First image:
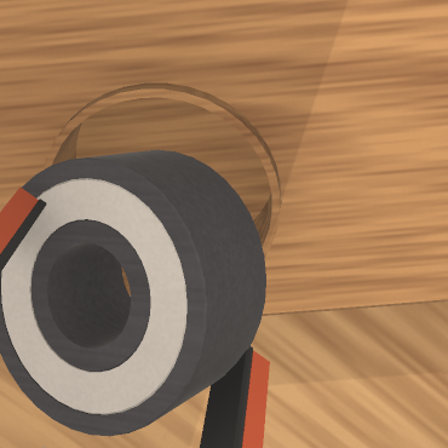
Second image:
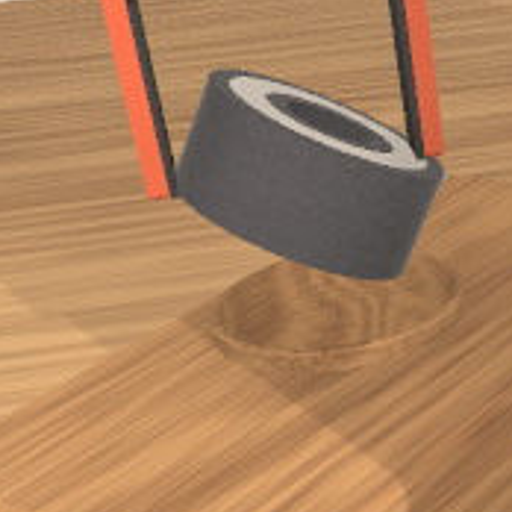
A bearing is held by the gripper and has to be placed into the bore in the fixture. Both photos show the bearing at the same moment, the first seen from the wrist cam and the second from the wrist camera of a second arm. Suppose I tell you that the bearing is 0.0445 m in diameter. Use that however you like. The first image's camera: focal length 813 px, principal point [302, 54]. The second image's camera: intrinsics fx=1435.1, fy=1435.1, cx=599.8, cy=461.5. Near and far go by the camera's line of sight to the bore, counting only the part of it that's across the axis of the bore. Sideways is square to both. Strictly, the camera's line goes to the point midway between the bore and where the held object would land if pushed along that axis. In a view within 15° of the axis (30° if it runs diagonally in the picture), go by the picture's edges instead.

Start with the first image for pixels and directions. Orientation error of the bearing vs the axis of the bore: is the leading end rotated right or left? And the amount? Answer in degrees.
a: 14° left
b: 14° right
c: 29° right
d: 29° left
c
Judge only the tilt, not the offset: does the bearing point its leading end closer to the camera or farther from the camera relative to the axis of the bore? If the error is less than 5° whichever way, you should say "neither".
farther
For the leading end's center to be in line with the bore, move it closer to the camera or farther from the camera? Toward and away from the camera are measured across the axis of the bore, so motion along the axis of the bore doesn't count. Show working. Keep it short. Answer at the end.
The first image: leading end at [159, 270], bore at [159, 203]
The second image: leading end at [291, 223], bore at [337, 296]
Let g be the gap along the axis, d the offset away from the first image's camera, and s the offset to the right in the first image
s ≈ 4.3 mm
In the first image it looks 11.4 mm out along the axis: 0.49 g + 0.87 d - 0.02 s = 11.4
In the second image it looks 14.4 mm out along the axis: 0.92 g + 0.36 d - 0.14 s = 14.4
Solving: g = 14.3 mm, d = 5.2 mm
Final answer: closer
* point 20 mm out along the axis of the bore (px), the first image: [139, 256]
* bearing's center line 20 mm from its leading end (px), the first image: [89, 294]
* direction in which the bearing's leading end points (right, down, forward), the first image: [0.41, 0.04, 0.91]
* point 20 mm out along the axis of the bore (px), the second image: [319, 195]
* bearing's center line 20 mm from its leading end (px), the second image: [330, 123]
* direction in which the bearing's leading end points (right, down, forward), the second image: [-0.42, 0.85, 0.33]
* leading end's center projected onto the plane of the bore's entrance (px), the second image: [304, 294]
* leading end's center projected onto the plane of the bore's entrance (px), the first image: [172, 231]
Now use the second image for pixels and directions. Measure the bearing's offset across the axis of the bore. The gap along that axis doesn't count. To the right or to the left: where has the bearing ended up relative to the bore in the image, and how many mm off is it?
To the left, 5.9 mm
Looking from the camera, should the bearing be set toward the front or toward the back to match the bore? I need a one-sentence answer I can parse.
It should be set toward the front.
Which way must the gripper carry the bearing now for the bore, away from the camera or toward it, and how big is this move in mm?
Toward the camera, 3.3 mm.
